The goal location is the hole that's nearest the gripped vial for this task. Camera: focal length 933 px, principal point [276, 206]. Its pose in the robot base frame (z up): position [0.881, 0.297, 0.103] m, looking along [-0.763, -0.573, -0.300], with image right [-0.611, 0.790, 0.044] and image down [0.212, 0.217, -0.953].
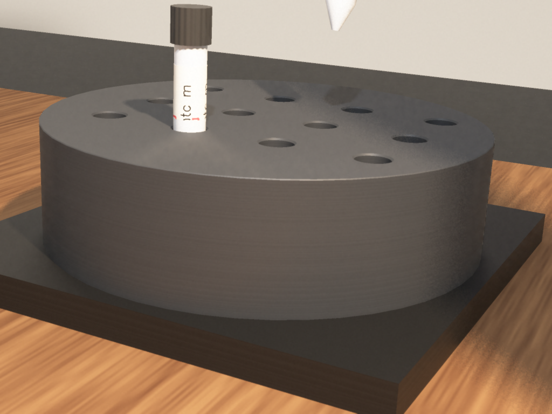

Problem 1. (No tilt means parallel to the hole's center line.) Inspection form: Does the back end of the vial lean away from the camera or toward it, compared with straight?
The back end leans 4° away from the camera.
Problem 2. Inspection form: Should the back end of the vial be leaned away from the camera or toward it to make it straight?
The back end should be leaned 4° toward the camera.
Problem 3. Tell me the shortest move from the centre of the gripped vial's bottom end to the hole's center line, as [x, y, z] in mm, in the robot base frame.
[10.2, 2.5, 0.0]
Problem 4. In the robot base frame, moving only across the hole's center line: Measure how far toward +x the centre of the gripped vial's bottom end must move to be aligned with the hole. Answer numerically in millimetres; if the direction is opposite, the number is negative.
10.2
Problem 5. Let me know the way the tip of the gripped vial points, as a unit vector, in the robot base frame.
[0.13, -0.06, -0.99]
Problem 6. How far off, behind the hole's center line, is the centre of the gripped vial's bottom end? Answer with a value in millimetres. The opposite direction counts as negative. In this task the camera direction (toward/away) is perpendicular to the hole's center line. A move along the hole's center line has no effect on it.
9.8
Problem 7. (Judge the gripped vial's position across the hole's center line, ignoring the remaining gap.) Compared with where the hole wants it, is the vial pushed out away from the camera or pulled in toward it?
Pushed out
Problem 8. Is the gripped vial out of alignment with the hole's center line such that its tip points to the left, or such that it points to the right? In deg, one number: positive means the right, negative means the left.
-7
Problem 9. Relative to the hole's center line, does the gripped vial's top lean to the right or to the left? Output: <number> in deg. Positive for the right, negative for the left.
7
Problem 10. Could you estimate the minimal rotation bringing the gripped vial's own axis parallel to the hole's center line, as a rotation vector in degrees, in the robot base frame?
[3, 8, 0]
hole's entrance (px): [320, 124]
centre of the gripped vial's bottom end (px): [335, 30]
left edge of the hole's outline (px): [304, 123]
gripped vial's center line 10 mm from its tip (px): [339, 6]
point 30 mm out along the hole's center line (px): [324, 52]
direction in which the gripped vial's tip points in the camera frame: [-0.17, 0.96, 0.23]
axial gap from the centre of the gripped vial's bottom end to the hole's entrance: 38.2 mm
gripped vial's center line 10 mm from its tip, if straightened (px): [336, 5]
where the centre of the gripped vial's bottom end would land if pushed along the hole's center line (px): [329, 120]
